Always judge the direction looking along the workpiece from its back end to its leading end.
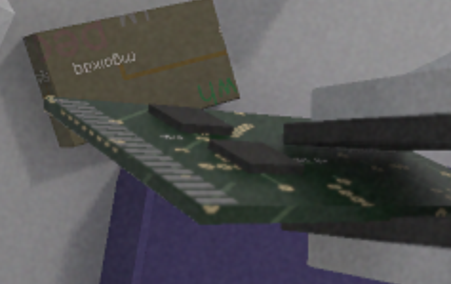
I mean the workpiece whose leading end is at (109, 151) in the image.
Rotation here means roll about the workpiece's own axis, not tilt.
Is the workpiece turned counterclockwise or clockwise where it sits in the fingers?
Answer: counterclockwise
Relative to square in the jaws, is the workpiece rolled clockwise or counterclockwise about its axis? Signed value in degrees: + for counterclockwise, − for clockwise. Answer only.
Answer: 17
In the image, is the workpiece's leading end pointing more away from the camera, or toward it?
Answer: toward
